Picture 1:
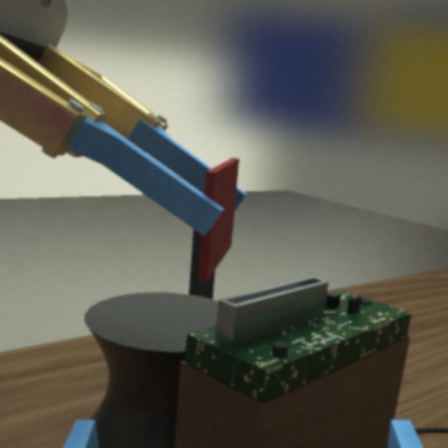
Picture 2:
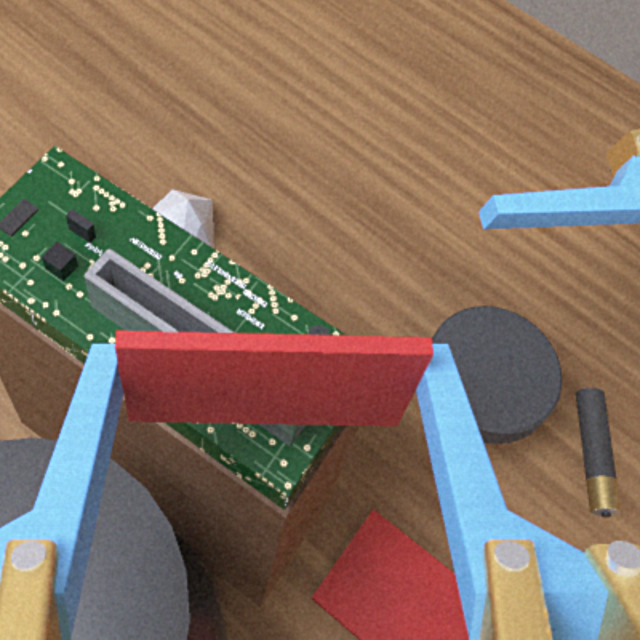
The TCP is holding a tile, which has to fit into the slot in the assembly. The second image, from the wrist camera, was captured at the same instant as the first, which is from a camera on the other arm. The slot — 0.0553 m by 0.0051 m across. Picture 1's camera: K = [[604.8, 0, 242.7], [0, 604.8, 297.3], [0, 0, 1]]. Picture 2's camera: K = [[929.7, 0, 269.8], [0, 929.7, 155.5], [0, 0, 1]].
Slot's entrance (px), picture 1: (277, 289)
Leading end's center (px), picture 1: (216, 262)
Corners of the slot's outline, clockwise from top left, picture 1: (225, 300), (313, 278), (323, 281), (235, 304)
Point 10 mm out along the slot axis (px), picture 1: (280, 265)
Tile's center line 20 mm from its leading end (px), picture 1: (220, 209)
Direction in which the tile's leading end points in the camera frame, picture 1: [-0.09, 0.94, 0.31]
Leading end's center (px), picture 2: (264, 416)
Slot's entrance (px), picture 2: (197, 331)
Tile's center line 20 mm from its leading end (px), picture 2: (269, 378)
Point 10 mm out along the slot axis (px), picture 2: (197, 311)
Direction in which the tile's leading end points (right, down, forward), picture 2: [-0.06, 0.57, 0.82]
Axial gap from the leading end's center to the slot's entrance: 12.2 mm
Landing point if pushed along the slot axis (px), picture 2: (261, 436)
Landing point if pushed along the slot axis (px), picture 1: (213, 292)
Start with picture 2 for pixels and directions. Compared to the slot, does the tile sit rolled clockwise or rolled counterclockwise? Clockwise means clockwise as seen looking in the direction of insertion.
Counterclockwise
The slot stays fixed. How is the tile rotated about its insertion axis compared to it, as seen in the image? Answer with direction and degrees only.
counterclockwise 35 degrees
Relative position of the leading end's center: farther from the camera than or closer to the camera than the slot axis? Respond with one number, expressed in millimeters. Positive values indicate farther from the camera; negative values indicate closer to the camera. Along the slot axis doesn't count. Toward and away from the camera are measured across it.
-23.0
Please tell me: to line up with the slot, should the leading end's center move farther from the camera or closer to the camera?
Farther
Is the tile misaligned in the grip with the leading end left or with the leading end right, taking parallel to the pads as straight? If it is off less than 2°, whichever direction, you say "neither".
Left
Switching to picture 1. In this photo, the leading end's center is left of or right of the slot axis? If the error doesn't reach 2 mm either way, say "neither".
Left
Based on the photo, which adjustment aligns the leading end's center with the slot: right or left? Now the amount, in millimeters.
24.8 mm right
